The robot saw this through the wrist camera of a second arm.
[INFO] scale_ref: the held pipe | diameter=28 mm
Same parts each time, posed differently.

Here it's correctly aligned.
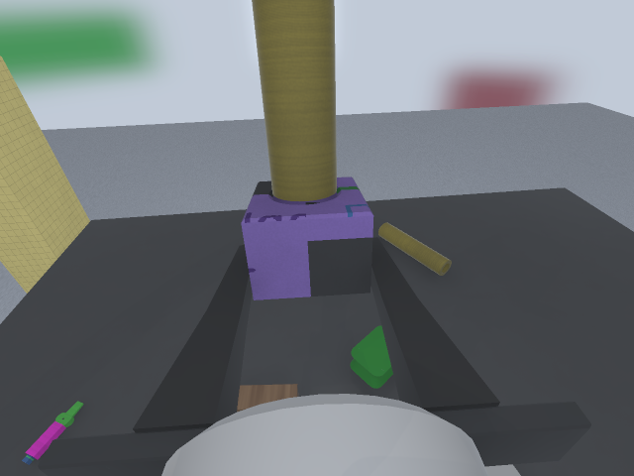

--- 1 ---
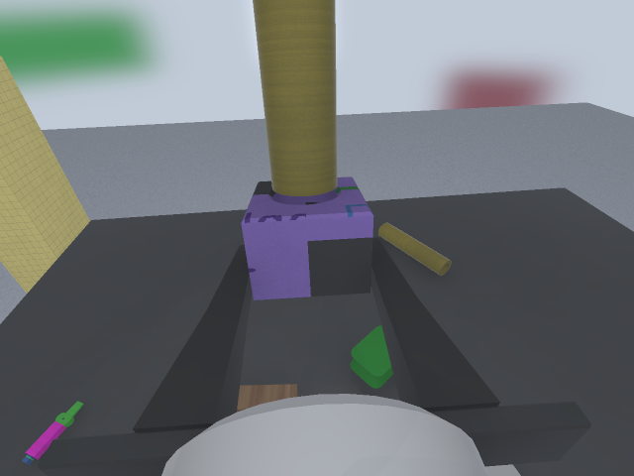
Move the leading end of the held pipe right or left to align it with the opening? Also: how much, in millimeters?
left, 0.1 mm

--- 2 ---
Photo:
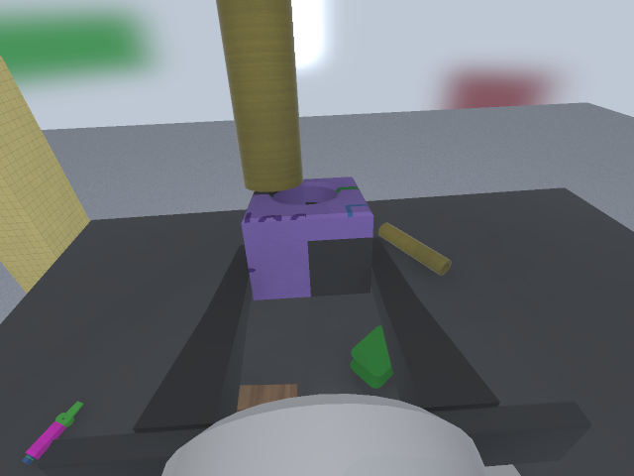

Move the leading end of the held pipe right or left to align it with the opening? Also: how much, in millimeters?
right, 13.6 mm

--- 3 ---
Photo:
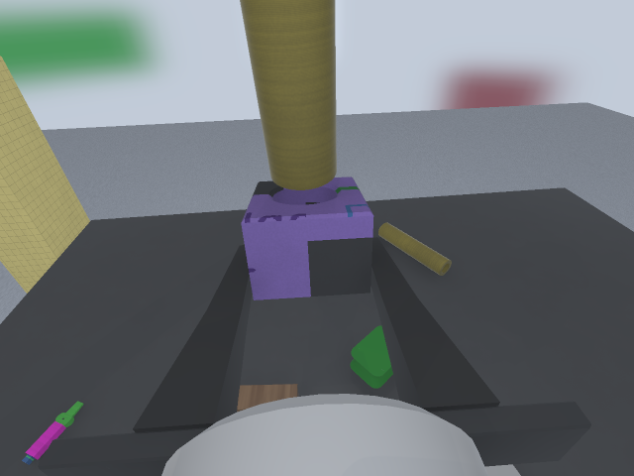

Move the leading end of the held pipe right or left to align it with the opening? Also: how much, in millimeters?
0.0 mm

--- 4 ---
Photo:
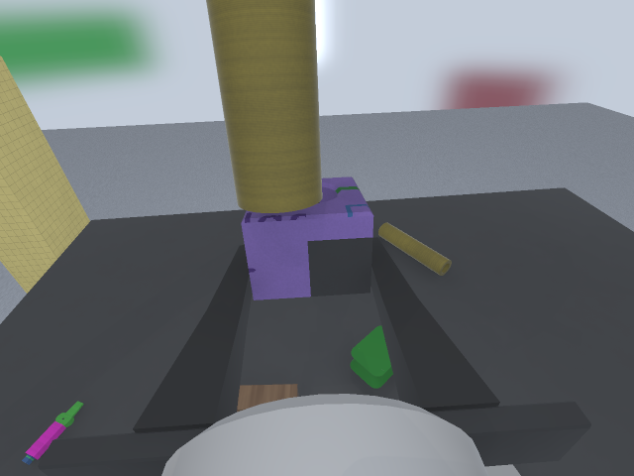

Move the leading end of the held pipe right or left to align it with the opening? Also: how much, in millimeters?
right, 9.4 mm

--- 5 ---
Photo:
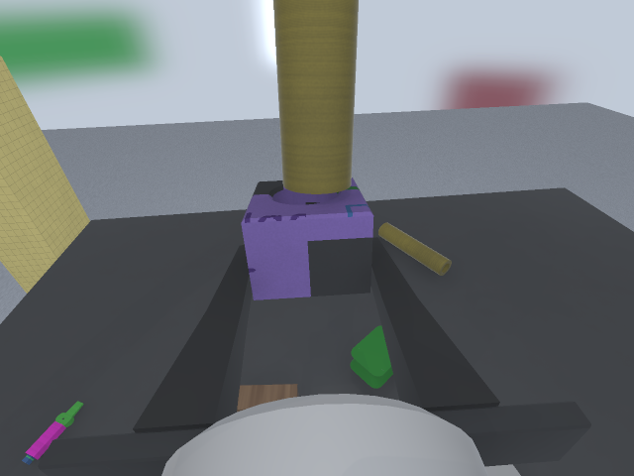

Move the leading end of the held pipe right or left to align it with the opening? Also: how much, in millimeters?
left, 5.3 mm

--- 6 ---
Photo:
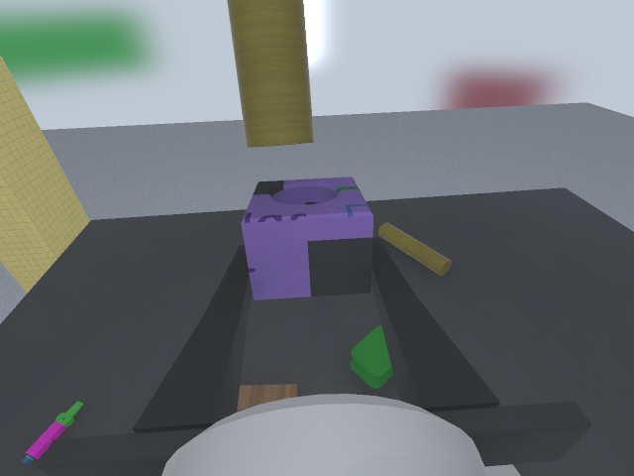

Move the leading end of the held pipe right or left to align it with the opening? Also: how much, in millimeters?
right, 8.7 mm

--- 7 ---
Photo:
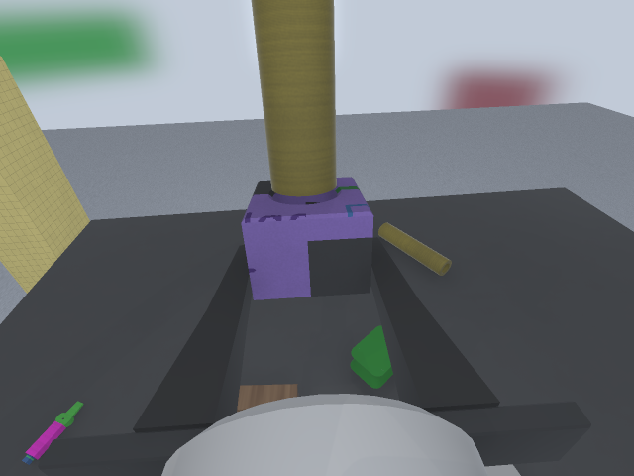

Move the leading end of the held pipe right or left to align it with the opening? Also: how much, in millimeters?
right, 0.1 mm
